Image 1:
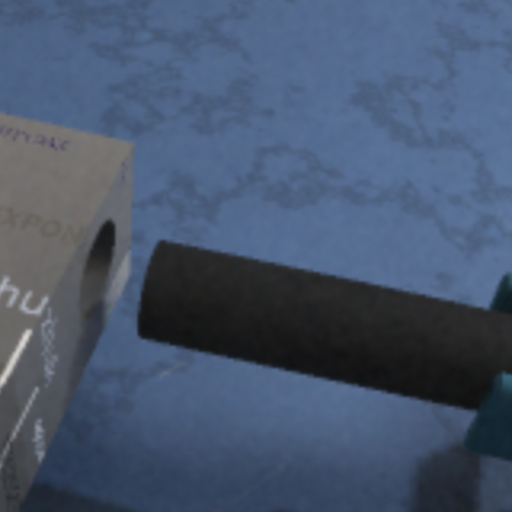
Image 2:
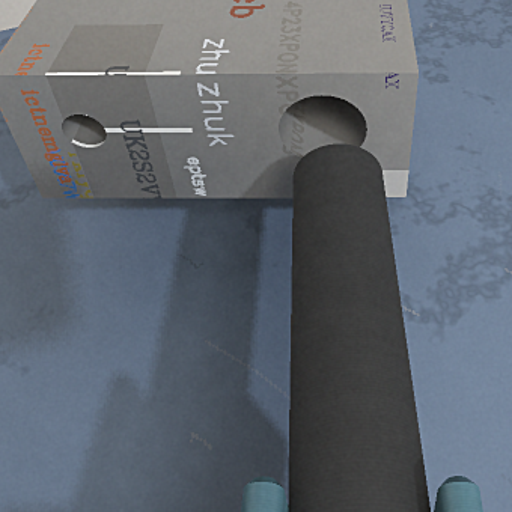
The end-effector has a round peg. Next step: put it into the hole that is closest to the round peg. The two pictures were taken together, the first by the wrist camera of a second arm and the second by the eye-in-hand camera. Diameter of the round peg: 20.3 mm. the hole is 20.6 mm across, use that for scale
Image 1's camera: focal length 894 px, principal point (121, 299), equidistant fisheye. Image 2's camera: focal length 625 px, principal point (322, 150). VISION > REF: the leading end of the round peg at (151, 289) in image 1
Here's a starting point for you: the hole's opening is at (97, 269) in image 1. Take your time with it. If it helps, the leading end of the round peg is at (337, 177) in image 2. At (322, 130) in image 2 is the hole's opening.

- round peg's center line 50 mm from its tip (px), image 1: (396, 341)
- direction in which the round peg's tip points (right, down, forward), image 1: [-0.96, -0.21, 0.20]
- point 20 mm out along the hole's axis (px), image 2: (321, 193)
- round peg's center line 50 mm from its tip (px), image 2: (351, 385)
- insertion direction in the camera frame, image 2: [0.02, -0.68, 0.73]
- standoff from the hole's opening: 10 mm
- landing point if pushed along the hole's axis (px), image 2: (337, 147)
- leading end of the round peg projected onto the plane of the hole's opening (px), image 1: (103, 276)

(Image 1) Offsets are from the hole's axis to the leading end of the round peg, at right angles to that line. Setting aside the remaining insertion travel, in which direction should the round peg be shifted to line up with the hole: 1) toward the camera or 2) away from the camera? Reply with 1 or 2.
1

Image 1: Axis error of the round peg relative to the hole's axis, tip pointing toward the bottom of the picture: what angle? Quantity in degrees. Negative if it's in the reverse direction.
+3

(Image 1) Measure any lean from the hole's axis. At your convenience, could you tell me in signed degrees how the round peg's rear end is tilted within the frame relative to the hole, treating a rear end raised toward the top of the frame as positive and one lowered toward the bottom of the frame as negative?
+3°

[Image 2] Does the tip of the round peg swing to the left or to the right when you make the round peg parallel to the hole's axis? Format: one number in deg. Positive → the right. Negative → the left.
+2

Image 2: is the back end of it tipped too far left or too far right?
right

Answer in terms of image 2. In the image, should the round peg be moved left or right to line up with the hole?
Left

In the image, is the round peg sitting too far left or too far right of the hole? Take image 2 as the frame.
Right
